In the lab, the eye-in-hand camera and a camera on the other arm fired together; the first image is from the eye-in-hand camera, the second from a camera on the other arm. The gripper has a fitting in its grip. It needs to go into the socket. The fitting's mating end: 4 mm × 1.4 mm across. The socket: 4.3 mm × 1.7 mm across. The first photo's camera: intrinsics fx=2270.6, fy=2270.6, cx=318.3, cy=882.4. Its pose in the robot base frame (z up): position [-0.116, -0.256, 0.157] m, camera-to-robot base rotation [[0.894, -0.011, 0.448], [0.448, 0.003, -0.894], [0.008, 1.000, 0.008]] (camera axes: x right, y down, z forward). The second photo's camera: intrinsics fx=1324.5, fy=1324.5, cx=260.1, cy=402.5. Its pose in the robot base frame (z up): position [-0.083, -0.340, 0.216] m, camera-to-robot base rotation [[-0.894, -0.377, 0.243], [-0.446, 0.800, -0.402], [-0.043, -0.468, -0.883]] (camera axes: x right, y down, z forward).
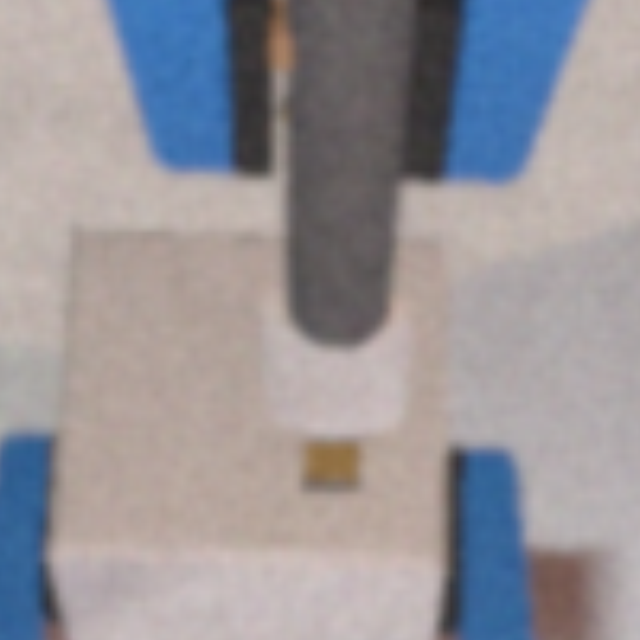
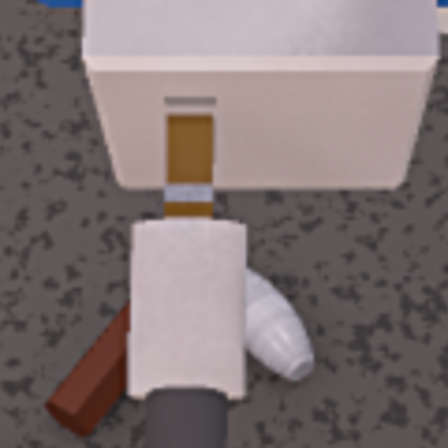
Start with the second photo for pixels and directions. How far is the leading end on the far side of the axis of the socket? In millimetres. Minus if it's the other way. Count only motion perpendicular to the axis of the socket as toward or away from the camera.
0.1
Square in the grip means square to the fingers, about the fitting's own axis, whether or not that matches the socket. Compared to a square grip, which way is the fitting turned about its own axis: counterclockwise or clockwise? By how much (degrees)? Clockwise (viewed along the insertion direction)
Unclear from this view: somewhere between 8.0° clockwise and 23.0° counterclockwise. I'd look again from closer, or from another side.
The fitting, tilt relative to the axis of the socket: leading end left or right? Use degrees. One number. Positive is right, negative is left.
0.1
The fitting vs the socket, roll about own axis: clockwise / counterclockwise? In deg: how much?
Can't tell exactly from this view: somewhere between 12.0° clockwise and 18.0° counterclockwise. I'd look again from closer, or from another side.
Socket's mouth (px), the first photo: (331, 481)
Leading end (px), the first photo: (331, 472)
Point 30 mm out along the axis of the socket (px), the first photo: (339, 266)
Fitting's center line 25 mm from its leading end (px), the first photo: (338, 296)
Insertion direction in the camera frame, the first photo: [-0.01, 0.26, 0.97]
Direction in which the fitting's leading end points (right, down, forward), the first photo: [-0.01, 0.26, 0.97]
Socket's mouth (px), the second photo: (190, 101)
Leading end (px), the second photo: (190, 116)
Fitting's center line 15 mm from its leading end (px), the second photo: (188, 285)
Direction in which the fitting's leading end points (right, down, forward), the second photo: [0.00, -0.98, 0.22]
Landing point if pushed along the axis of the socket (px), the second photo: (190, 102)
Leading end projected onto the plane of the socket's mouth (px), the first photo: (331, 480)
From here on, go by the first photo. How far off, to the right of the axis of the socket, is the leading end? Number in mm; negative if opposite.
0.0
